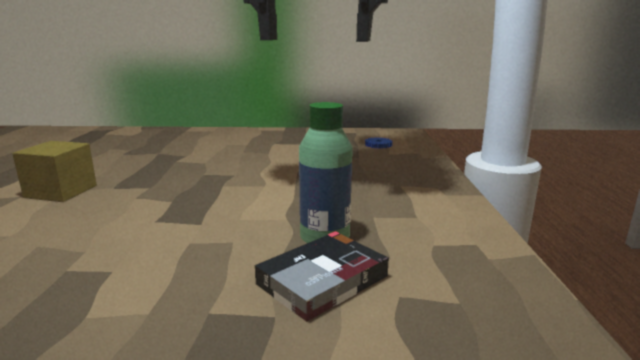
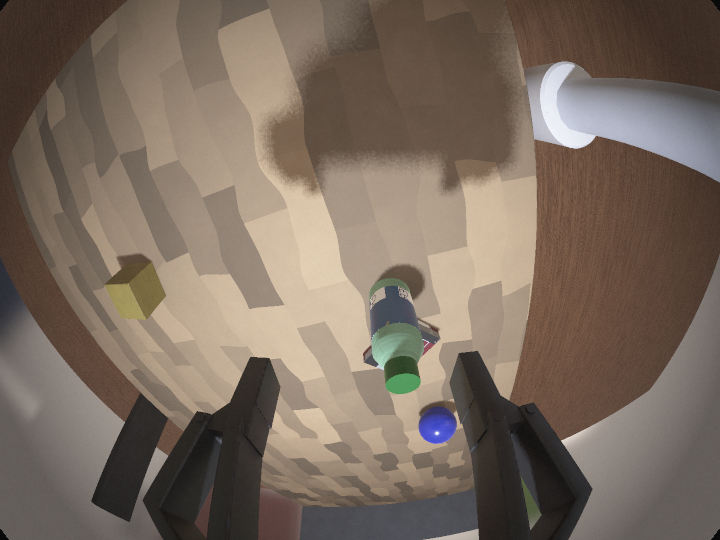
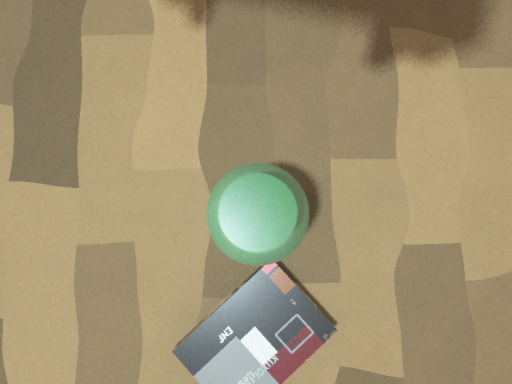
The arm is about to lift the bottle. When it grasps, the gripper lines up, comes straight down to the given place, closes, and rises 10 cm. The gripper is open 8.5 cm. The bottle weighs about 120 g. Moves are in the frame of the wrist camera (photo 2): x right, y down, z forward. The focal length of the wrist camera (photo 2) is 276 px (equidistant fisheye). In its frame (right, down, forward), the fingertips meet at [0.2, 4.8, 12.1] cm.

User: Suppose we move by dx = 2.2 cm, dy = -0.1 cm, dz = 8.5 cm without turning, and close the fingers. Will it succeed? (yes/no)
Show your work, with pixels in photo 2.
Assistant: Open fingertips: [335, 333] and [444, 329]
Their height above the table: 9.5 cm
Way in: clear.
Between the pads: nothing. They close 0.7 cm to the side of it.
Answer: no

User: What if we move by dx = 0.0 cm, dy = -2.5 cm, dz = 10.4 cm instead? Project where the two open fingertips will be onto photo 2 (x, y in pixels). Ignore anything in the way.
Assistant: [311, 298] and [413, 296]

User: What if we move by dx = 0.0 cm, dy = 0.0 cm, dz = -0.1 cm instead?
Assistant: [275, 374] and [455, 369]

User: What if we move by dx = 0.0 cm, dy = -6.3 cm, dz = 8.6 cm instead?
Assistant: [306, 251] and [418, 248]

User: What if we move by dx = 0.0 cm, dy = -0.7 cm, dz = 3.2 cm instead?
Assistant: [290, 342] and [436, 339]
